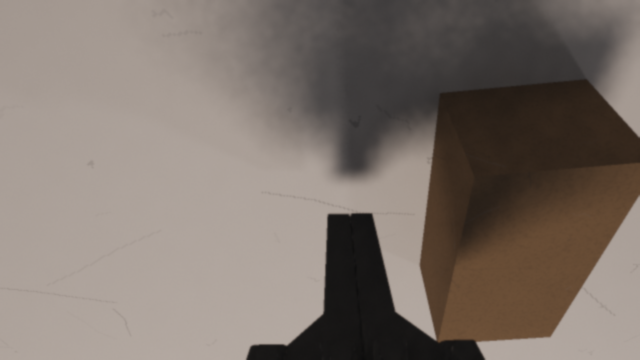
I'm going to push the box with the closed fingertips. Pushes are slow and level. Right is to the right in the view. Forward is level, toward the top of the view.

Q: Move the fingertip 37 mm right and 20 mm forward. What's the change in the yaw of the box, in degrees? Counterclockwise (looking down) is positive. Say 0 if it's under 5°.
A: -22
